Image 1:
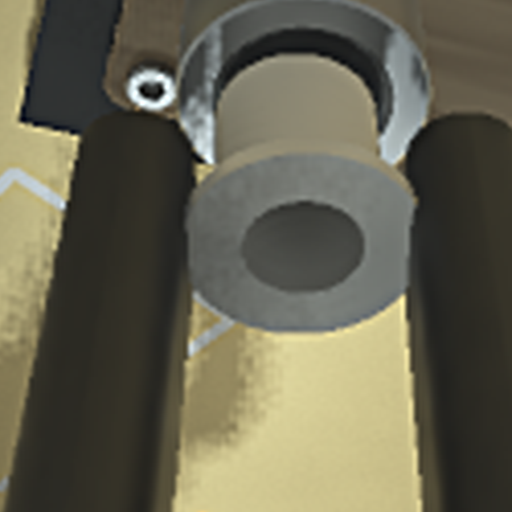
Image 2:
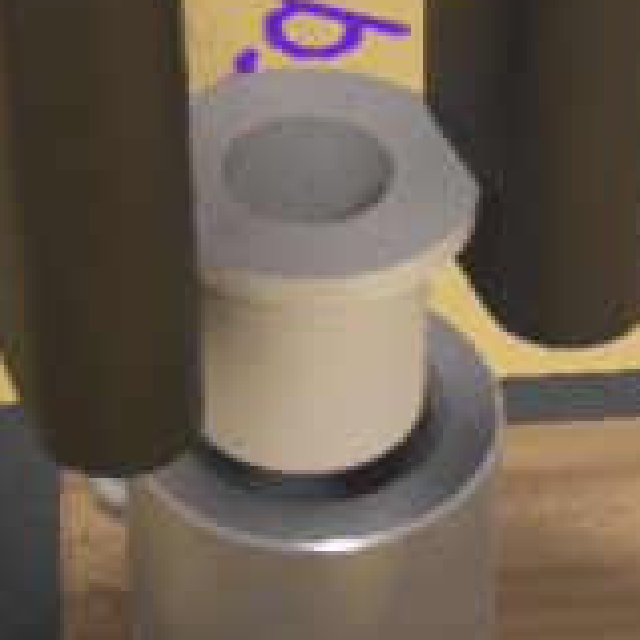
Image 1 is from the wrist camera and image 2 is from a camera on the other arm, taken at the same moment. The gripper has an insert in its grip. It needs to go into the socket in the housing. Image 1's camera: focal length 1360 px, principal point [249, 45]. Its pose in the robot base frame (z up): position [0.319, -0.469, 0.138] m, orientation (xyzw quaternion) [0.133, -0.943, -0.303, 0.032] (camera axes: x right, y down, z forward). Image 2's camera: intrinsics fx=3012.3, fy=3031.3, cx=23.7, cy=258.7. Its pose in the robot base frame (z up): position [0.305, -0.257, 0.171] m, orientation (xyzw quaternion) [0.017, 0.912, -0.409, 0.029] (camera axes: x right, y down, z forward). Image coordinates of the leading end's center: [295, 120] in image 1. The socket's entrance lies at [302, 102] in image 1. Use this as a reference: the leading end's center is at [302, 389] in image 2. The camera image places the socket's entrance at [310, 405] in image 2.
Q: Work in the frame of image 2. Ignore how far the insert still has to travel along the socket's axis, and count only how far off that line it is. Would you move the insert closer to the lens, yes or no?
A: No

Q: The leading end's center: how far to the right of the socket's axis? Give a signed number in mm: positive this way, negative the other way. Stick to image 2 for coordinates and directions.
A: -0.5

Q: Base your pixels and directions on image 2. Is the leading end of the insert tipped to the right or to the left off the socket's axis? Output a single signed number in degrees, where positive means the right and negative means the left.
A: -1

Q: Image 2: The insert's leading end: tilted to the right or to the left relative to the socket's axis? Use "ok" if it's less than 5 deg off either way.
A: ok

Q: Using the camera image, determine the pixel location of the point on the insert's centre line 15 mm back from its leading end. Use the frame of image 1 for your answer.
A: [302, 228]

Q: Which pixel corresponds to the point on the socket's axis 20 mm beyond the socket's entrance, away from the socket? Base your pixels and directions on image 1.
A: [305, 251]

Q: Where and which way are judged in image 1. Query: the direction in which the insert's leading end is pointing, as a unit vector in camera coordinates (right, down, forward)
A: [-0.01, -0.56, 0.83]

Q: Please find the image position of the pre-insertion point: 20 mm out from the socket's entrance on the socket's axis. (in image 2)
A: [309, 162]

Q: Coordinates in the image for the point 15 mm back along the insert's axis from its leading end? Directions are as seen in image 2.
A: [306, 202]

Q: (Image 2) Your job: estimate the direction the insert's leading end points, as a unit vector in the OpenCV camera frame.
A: [0.04, 0.77, 0.64]

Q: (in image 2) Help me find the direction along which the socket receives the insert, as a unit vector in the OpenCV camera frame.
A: [0.07, 0.75, 0.66]

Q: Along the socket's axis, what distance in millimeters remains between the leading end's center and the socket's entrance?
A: 2.1 mm

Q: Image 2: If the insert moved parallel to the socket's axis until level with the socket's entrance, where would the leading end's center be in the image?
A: [302, 412]

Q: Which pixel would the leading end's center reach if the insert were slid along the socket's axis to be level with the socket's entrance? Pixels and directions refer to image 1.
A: [294, 106]
